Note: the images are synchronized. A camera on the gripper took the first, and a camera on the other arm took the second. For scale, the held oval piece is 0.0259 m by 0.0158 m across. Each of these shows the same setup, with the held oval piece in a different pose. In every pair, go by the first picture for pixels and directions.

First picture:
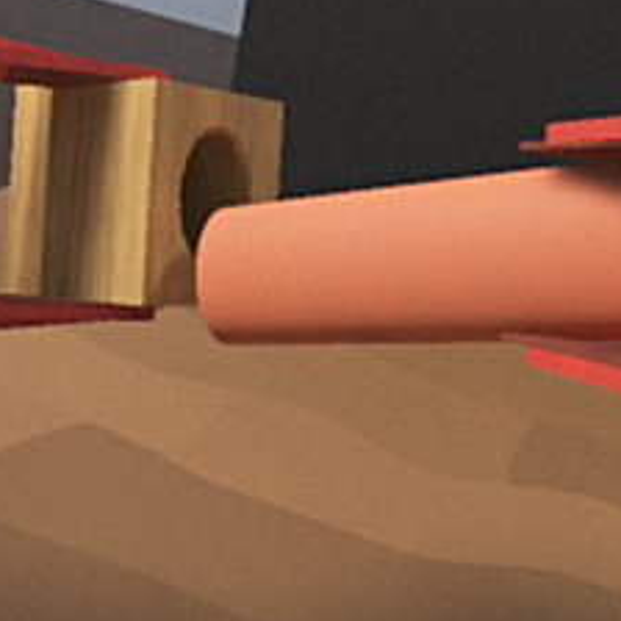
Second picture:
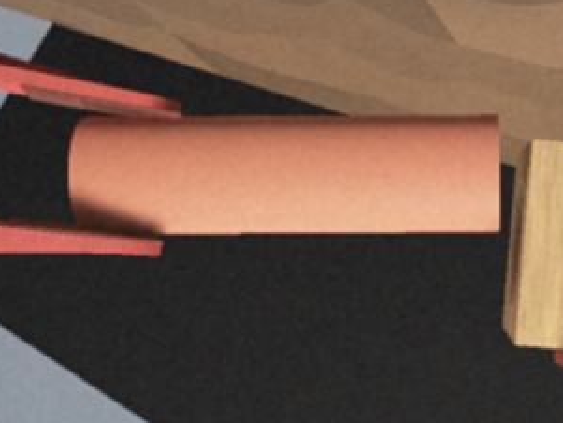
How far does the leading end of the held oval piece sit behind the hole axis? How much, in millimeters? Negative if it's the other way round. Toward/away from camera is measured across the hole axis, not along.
-0.9
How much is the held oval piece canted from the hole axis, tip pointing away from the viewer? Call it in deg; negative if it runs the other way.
-2.3
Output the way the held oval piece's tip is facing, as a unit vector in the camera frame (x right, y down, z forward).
[-0.76, 0.06, 0.65]

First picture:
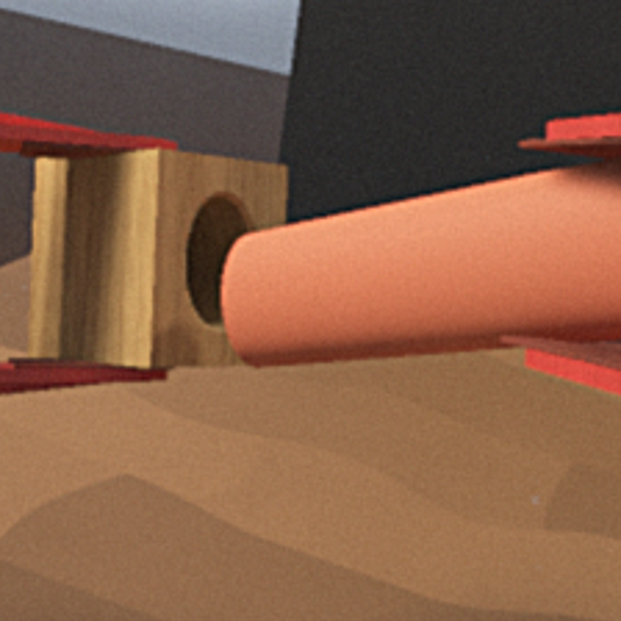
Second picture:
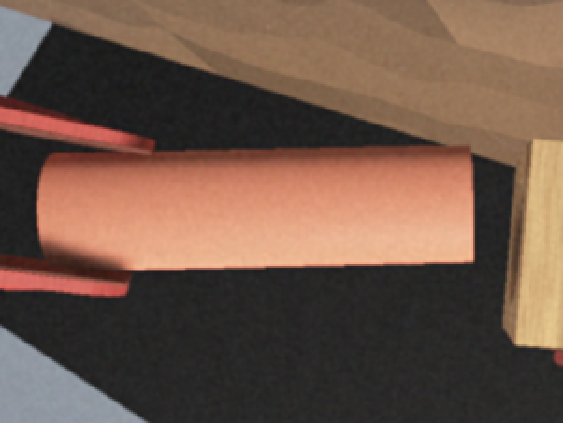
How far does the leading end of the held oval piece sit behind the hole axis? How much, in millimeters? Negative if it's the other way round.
0.3
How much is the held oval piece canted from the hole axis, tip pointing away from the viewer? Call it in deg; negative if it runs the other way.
-0.8
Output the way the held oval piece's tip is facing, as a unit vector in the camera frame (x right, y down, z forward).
[-0.70, 0.12, 0.71]

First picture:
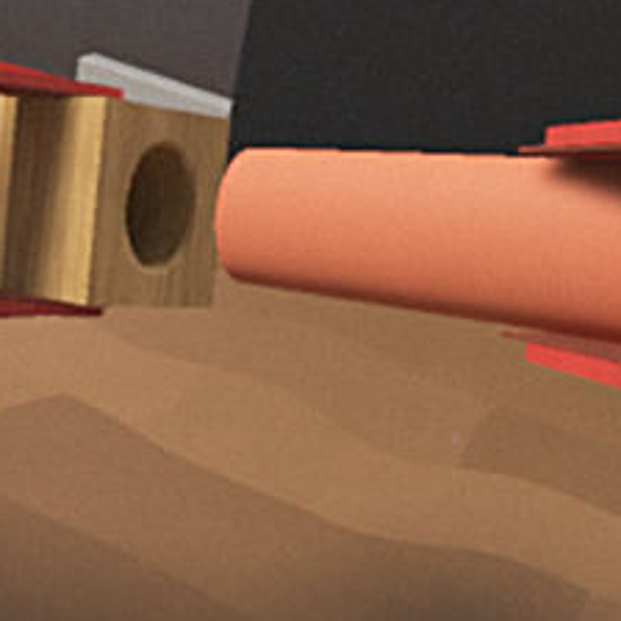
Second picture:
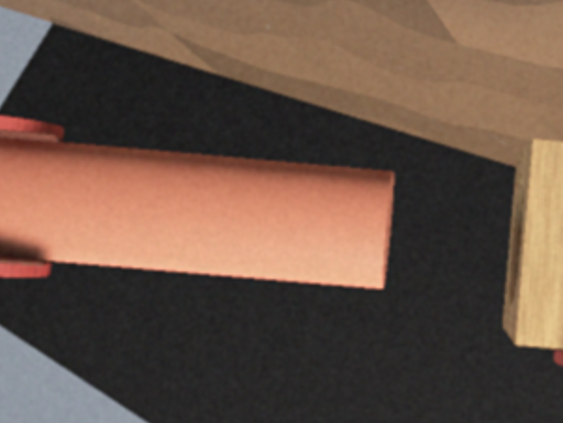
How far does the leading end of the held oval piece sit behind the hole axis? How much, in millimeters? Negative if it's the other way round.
0.0
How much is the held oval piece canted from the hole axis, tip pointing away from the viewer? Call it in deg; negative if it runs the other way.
0.0
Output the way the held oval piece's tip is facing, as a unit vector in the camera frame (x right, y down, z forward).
[-0.71, -0.08, 0.70]

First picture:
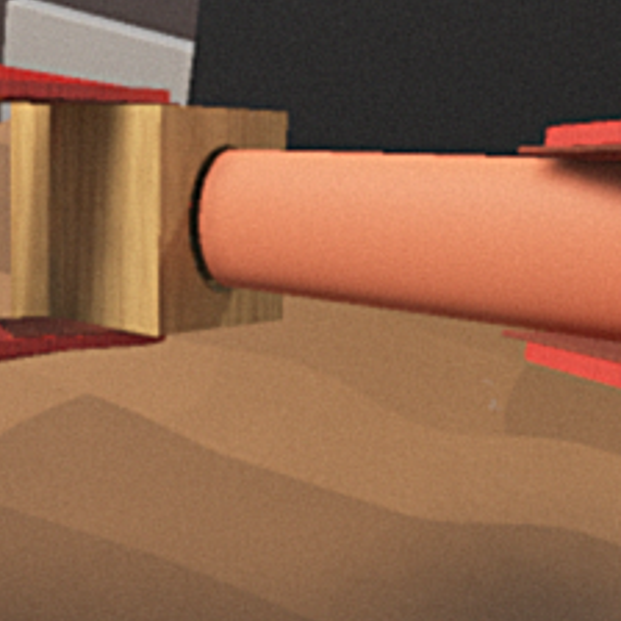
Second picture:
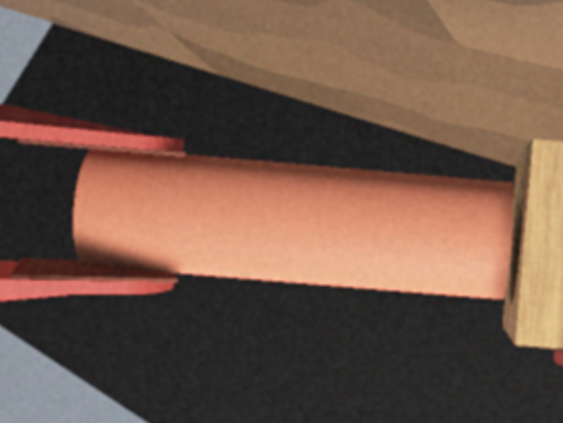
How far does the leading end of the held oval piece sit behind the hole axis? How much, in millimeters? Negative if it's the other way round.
0.1
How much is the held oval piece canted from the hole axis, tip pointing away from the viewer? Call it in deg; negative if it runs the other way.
0.3
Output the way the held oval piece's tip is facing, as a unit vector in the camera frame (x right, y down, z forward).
[-0.75, -0.07, 0.66]
